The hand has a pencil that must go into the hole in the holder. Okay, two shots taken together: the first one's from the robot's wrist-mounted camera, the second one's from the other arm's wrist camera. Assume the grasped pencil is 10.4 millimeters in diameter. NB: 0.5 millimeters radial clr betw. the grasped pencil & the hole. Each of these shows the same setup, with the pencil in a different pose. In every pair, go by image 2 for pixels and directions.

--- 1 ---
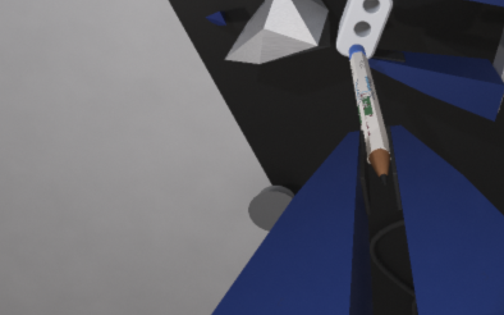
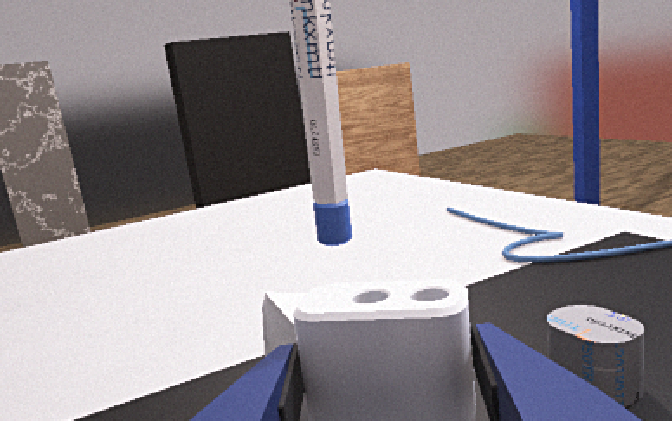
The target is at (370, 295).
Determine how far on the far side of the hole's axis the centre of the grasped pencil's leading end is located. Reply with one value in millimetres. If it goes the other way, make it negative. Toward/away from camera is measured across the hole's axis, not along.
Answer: 3.0
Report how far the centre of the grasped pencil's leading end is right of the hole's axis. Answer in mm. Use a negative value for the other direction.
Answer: -8.3
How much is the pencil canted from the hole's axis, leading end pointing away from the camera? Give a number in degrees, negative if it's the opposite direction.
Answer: 6
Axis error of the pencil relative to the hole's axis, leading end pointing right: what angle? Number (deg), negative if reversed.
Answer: -1
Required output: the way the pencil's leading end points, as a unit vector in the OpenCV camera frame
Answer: [0.08, 0.93, 0.36]
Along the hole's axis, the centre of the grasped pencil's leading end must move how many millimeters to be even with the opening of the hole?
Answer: 17.4 mm

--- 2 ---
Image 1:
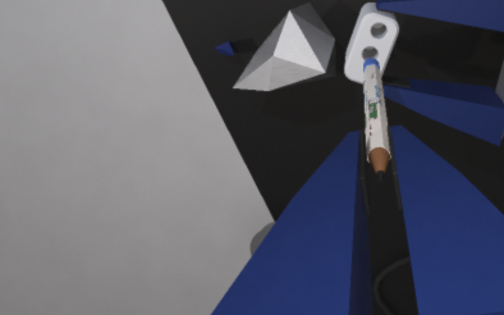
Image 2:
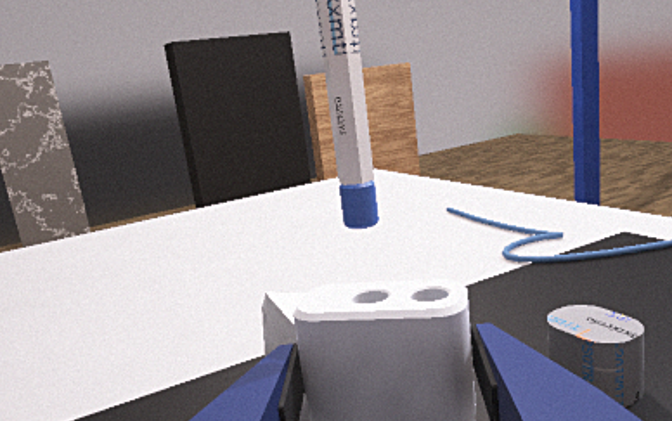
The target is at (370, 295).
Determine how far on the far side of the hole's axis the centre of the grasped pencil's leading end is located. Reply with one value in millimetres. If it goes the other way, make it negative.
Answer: 0.0
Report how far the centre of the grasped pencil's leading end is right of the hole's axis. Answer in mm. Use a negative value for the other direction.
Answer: 0.0
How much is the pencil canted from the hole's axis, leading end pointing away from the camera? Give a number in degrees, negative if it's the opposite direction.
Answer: 0
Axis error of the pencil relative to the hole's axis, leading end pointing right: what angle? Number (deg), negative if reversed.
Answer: 0
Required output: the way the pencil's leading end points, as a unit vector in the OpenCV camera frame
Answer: [0.11, 0.96, 0.26]
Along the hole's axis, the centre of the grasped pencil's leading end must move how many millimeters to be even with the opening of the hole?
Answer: 21.9 mm

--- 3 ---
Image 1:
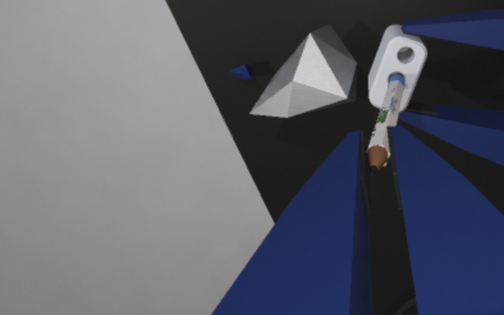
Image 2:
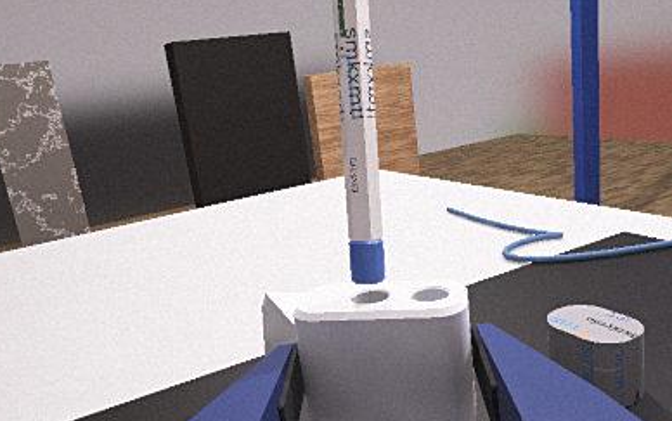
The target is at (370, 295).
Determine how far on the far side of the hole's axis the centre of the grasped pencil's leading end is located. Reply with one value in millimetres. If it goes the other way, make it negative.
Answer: 0.0
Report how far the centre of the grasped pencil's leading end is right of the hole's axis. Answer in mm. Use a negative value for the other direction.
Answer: 0.0
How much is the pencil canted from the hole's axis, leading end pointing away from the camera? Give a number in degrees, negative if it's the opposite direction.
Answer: -9
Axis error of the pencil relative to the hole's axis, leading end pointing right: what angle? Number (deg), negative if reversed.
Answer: -3
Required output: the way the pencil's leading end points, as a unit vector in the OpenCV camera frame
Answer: [0.07, 0.99, 0.11]
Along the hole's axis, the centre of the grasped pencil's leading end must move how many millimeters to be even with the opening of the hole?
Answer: 4.3 mm

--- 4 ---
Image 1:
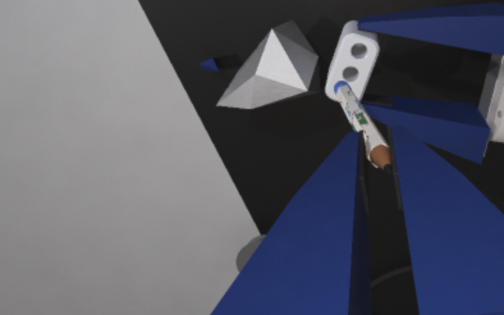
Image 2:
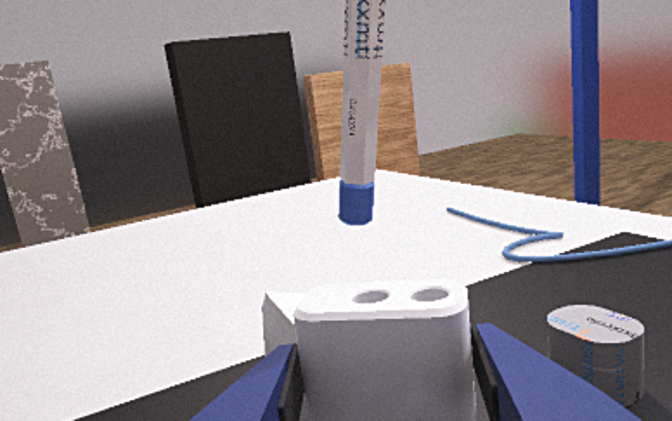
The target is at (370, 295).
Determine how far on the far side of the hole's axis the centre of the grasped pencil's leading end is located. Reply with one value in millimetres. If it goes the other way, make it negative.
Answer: 5.6
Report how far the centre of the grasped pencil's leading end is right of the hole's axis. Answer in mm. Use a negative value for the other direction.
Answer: -1.7
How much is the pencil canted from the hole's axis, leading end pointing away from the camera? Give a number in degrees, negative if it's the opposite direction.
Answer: 9
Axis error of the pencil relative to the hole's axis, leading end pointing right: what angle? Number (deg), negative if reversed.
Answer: -9
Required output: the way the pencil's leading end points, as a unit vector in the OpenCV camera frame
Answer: [-0.05, 0.91, 0.41]
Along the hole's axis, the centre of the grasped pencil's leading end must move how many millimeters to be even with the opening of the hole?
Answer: 22.1 mm
